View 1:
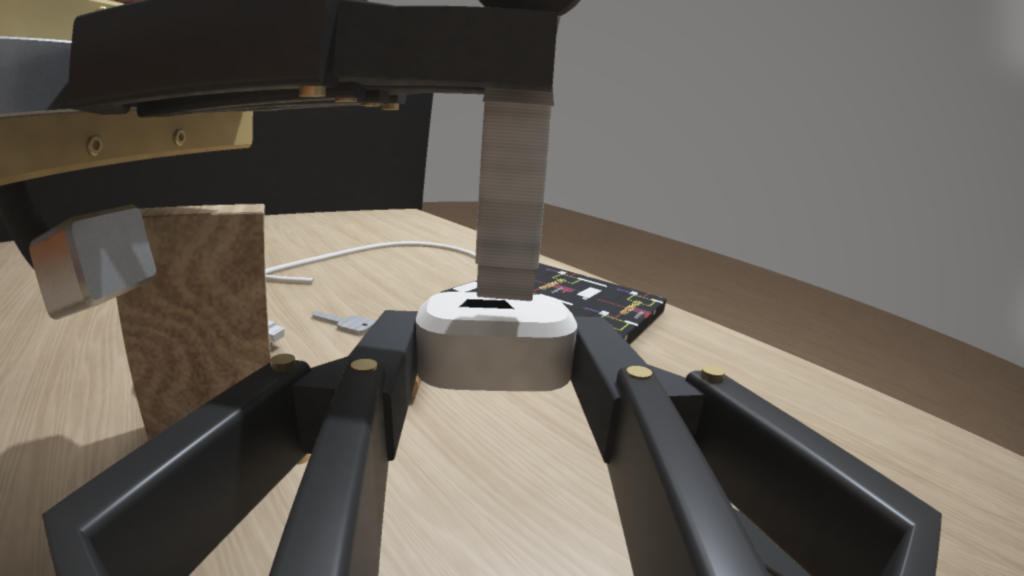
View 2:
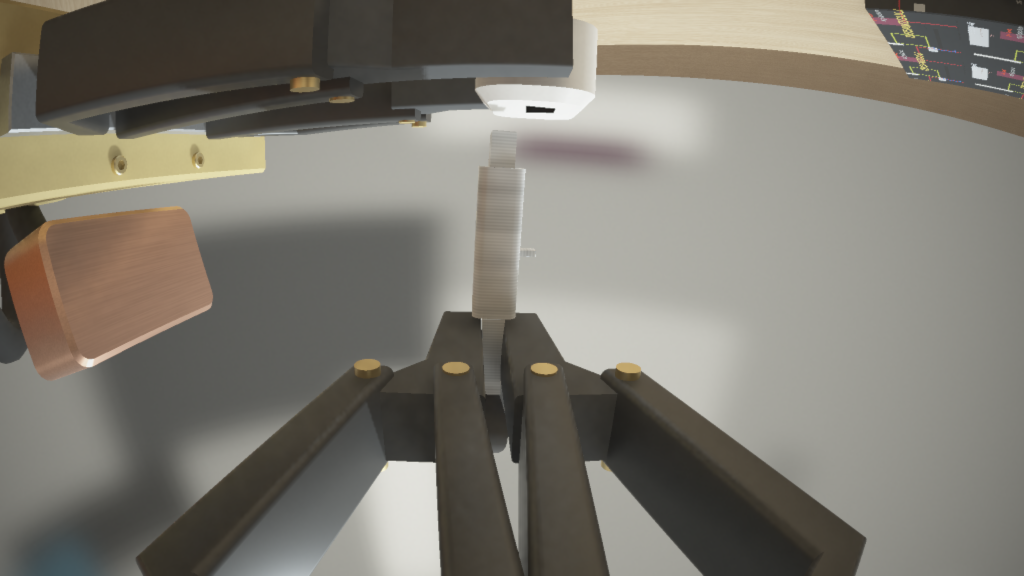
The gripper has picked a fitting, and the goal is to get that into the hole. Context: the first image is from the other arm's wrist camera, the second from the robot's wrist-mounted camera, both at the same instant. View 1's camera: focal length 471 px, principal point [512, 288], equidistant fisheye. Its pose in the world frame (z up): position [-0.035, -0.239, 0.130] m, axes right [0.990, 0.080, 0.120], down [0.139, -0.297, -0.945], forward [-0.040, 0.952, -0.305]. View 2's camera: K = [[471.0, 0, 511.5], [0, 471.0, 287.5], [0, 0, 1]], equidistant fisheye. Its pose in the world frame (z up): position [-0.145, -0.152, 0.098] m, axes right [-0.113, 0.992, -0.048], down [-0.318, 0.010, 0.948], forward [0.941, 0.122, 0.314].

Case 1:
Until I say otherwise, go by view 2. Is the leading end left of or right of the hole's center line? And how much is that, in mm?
left, 7.7 mm

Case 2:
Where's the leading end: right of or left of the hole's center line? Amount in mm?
left, 7.7 mm

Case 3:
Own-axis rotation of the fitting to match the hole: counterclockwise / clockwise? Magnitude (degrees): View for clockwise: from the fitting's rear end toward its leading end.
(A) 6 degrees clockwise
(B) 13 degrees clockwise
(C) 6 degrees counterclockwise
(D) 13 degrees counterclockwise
C

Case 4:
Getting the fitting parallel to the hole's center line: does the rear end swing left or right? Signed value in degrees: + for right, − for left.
1

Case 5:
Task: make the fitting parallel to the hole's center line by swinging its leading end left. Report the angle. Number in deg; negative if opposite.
1

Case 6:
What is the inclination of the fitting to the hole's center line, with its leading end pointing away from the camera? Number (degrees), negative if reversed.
-1

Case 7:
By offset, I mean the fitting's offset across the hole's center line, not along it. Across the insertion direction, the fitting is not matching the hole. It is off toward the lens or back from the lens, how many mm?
Back from the lens, 3.8 mm.

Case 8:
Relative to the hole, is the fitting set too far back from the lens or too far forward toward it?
Too far back from the lens, 3.8 mm.
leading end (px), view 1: [505, 295]
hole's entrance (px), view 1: [486, 303]
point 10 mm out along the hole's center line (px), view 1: [488, 262]
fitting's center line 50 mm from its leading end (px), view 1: [521, 59]
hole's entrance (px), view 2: [540, 110]
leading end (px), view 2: [503, 132]
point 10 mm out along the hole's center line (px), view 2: [537, 156]
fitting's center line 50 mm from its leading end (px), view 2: [490, 346]
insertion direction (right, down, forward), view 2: [0.05, -0.97, -0.26]
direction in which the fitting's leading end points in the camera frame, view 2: [0.06, -0.96, -0.26]
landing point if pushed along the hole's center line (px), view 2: [504, 110]
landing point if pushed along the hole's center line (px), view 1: [503, 316]
